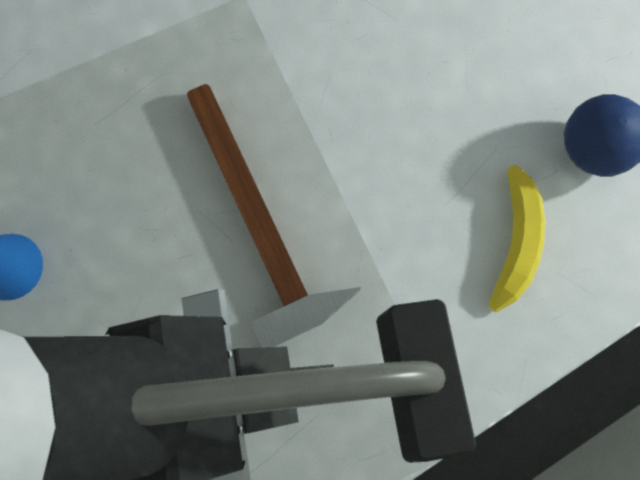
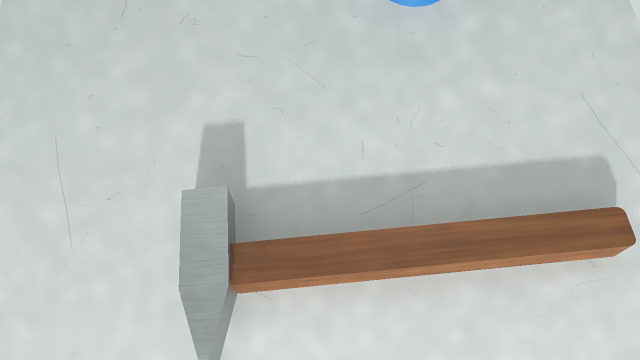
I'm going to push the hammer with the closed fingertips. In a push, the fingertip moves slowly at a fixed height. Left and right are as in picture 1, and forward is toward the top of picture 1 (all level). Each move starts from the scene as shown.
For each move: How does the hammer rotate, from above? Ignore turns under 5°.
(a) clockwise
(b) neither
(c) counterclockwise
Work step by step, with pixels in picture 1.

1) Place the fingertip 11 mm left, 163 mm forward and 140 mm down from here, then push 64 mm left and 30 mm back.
Center of mass: (292, 301)
Path: (304, 182) to (225, 217)
Looking along the push, its line passes 85 mm right of the center of mass.
Pushing on the right turns it counterclockwise.
Answer: c

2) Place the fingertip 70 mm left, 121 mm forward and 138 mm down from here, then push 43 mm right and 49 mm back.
Center of mass: (292, 301)
Path: (231, 231) to (284, 292)
The line of the push goes through the center of mass.
The fingertip meets that side 74° from head-on, so it slides along it, and the force ends up left of the center of mass.
That turns it clockwise.
Answer: a

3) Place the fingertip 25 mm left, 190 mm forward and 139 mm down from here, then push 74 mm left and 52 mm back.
Center of mass: (292, 301)
Path: (288, 150) to (196, 212)
Looking along the push, its line passes 104 mm right of the center of mass.
Pushing on the right turns it counterclockwise.
Answer: c
